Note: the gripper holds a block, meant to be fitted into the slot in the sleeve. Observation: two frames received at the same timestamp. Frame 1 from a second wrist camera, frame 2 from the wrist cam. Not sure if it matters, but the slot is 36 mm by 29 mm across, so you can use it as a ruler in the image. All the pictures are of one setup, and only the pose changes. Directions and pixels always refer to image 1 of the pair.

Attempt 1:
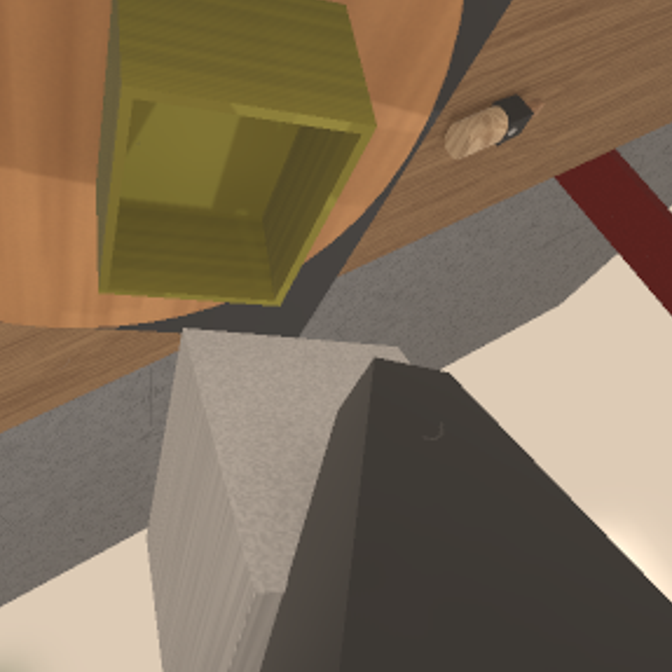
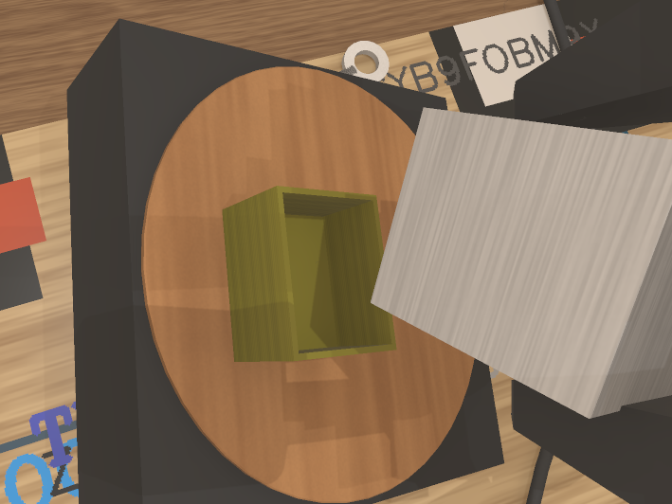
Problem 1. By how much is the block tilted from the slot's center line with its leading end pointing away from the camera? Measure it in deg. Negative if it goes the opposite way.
26.8
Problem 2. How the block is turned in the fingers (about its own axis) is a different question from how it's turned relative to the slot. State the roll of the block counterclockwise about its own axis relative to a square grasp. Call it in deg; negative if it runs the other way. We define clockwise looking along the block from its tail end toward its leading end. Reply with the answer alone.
1.1
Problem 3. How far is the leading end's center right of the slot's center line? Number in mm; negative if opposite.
2.3
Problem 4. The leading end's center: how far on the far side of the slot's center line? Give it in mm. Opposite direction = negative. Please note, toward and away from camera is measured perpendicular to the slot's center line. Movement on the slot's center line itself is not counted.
6.8
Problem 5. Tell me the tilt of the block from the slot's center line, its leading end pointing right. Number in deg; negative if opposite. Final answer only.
-8.0
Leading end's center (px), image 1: (262, 448)

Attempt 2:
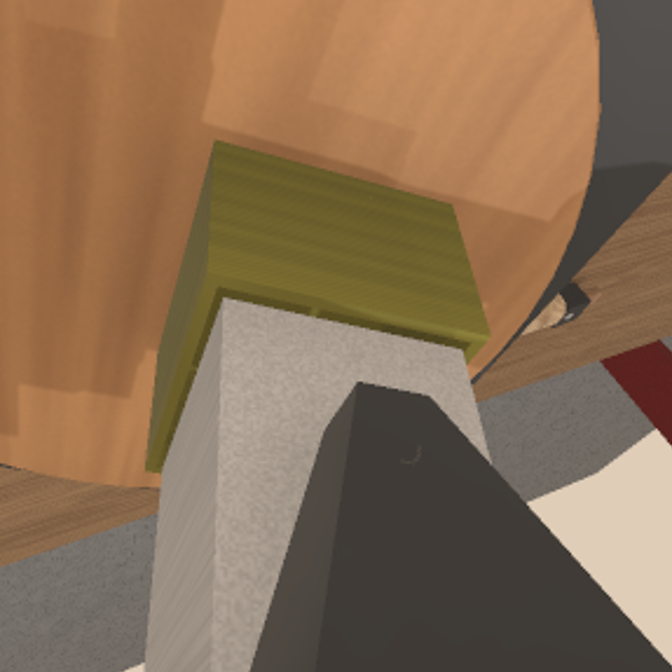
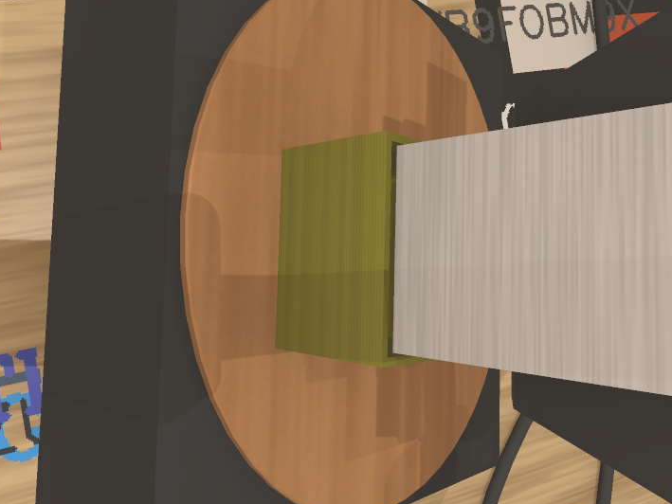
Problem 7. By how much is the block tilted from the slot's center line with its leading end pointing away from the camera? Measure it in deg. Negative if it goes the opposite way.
0.0
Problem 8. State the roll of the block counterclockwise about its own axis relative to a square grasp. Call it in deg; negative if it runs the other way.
0.0
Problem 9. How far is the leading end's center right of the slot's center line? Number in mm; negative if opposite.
0.0
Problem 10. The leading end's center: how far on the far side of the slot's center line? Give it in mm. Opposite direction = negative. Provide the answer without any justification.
0.0
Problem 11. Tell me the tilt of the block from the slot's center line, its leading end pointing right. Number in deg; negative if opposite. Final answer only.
0.0
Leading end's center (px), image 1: (292, 416)

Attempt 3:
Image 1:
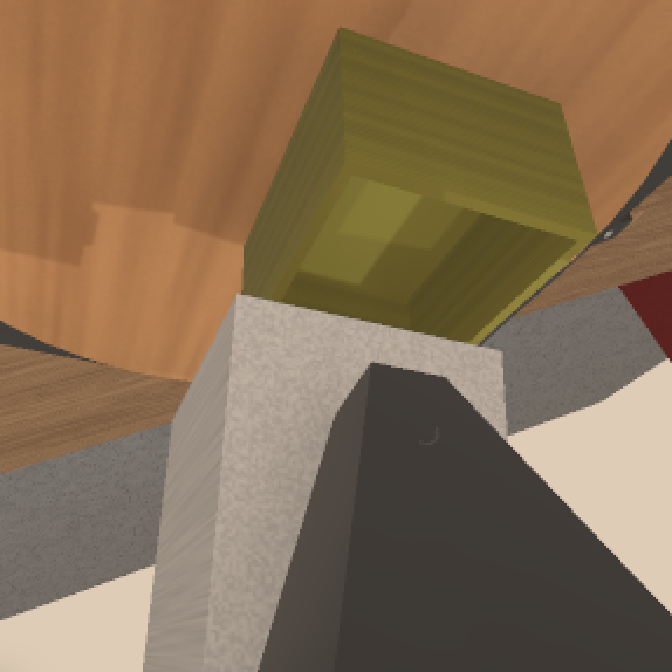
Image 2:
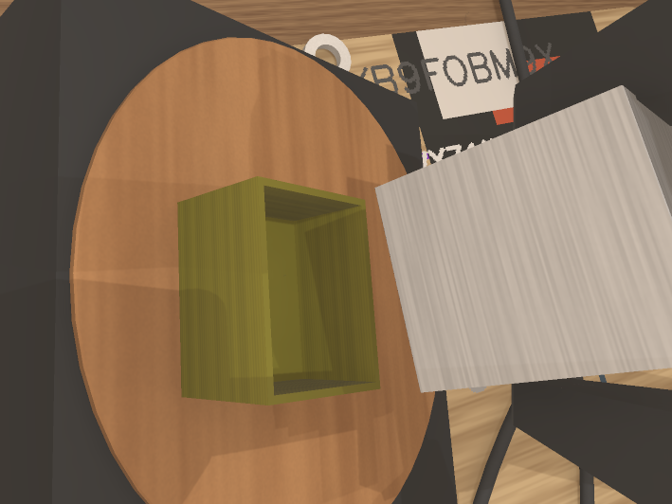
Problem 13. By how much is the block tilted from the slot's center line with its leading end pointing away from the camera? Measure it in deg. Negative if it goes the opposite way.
-7.1
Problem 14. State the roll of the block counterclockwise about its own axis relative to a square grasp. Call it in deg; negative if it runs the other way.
0.0
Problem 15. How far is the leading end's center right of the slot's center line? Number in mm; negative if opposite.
-10.7
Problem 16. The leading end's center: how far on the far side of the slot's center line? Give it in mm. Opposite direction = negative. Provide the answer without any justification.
-6.1
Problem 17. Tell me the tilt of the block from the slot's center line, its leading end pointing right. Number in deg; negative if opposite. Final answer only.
3.3
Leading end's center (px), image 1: (309, 390)

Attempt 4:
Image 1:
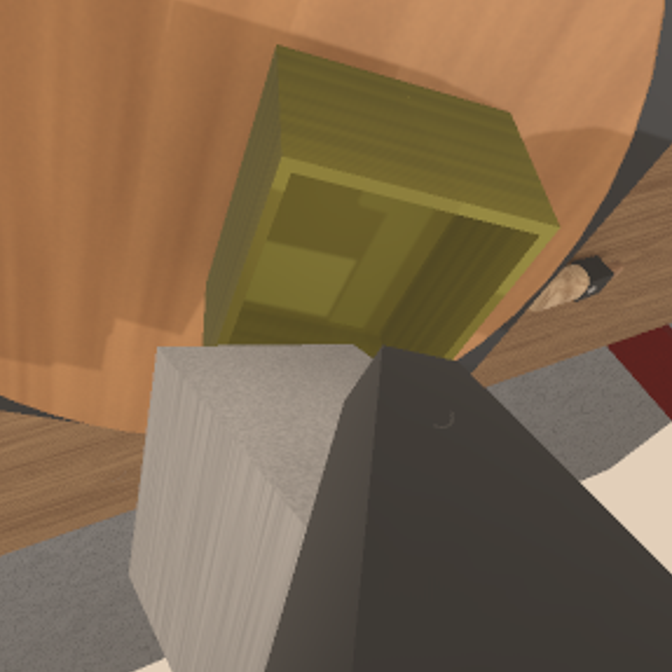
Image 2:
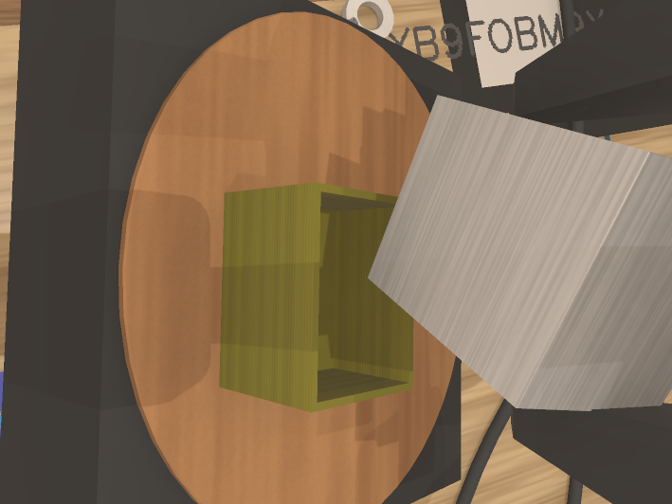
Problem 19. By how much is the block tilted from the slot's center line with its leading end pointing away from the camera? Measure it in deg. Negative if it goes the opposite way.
17.9
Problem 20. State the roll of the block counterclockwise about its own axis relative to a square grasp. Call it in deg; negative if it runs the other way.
-4.9
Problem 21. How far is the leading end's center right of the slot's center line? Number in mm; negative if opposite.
-16.1
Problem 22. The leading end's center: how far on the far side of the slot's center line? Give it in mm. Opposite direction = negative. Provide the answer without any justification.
12.5
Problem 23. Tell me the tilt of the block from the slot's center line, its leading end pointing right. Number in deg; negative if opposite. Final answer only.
-27.9
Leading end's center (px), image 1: (237, 461)

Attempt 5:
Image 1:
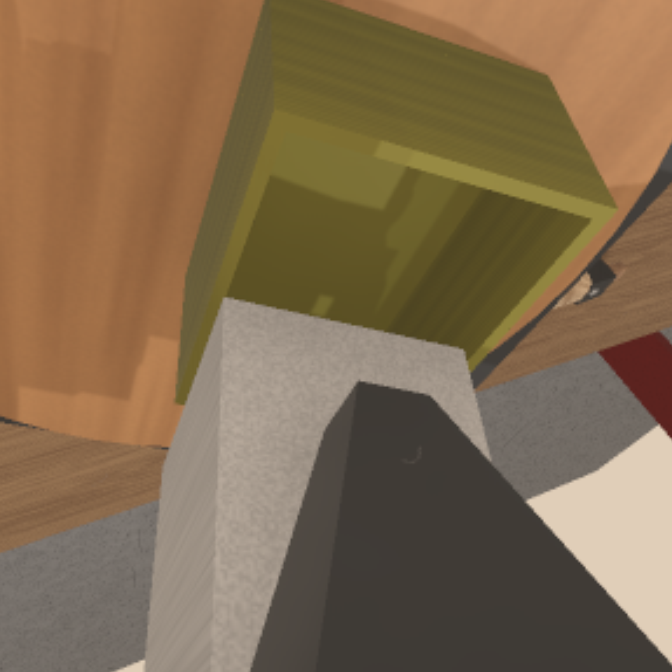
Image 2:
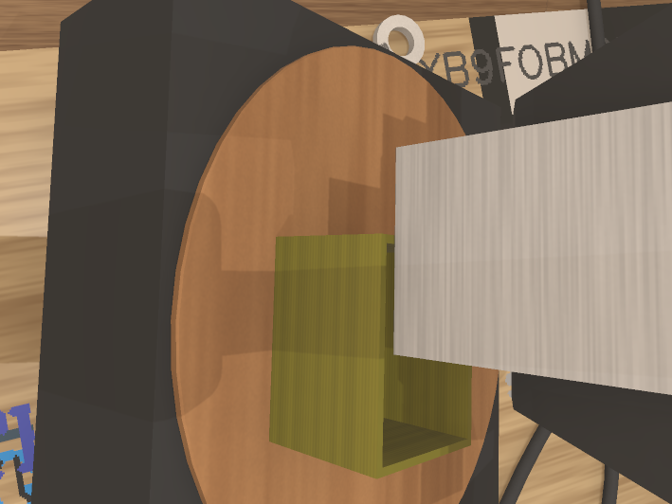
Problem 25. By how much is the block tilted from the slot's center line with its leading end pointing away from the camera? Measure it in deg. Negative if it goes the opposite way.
-0.4
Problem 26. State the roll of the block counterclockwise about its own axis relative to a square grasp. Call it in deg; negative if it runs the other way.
0.0
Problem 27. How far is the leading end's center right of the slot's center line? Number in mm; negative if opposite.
-8.2
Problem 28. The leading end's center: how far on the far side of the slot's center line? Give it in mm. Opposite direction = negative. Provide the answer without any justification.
15.0
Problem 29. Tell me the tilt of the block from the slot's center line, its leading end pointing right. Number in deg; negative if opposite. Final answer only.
0.1
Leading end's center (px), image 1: (293, 415)
